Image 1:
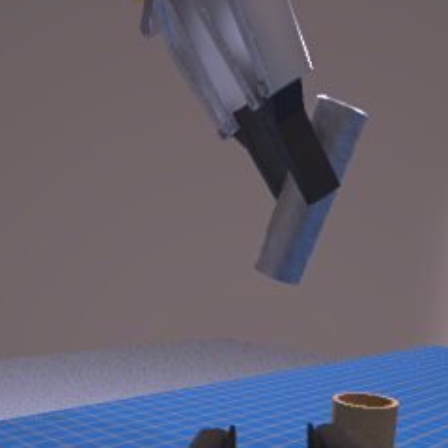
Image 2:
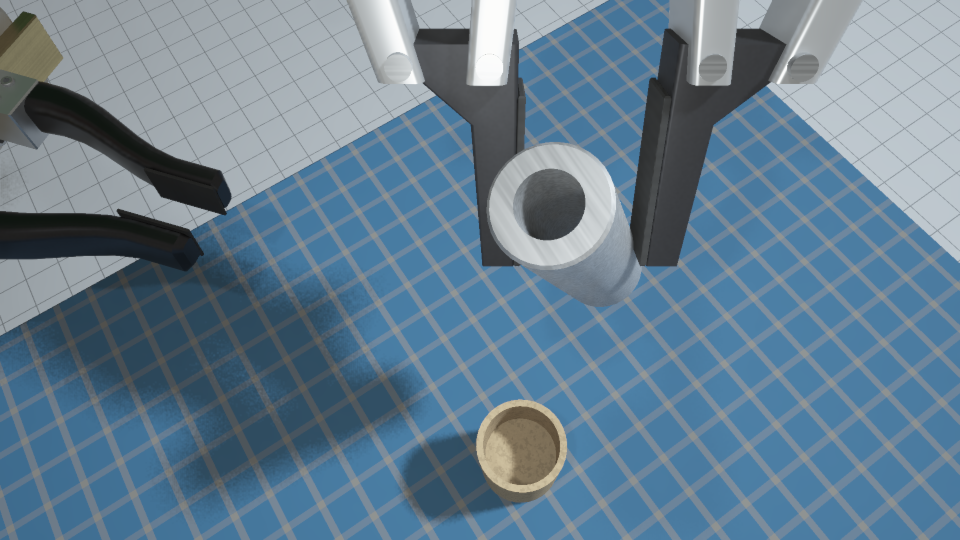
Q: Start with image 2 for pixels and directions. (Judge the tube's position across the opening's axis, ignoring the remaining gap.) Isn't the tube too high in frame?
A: Yes
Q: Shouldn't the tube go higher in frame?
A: No
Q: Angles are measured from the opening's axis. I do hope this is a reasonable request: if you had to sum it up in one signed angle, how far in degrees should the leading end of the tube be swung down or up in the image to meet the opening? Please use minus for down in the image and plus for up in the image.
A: -14.9°
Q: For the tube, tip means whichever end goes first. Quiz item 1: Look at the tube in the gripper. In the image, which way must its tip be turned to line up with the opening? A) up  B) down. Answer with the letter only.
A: B
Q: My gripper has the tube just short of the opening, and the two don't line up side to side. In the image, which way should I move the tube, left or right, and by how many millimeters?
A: Left, 20 mm
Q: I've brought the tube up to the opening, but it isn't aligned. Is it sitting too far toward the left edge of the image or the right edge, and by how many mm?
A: The right edge, 20 mm
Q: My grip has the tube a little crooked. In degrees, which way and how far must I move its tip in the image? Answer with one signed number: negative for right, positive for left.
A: 14.6°
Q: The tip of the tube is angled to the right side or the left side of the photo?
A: It is angled to the right side.
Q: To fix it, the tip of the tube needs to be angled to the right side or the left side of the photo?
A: It needs to be angled to the left side.
